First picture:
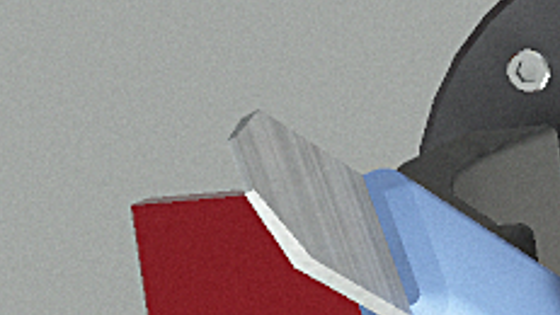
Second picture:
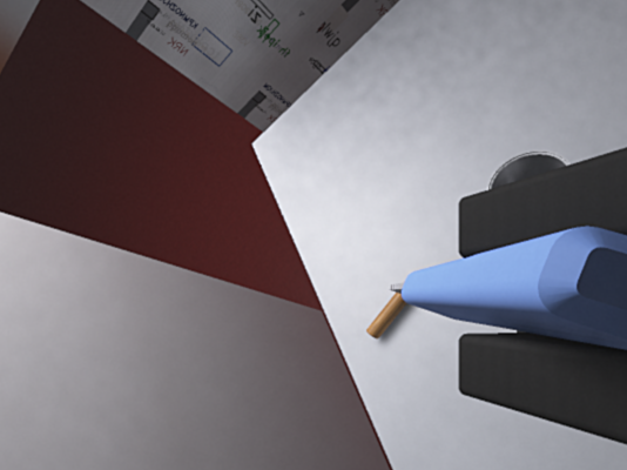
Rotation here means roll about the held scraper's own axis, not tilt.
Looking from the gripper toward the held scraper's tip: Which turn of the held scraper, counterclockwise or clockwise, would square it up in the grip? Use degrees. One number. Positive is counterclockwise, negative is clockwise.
+20
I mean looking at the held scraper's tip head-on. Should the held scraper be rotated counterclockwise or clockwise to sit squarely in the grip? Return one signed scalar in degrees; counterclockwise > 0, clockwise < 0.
-20
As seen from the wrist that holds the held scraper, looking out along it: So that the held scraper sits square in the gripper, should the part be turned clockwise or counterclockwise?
Counterclockwise
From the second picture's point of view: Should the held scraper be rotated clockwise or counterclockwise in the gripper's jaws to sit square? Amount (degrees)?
20° counterclockwise
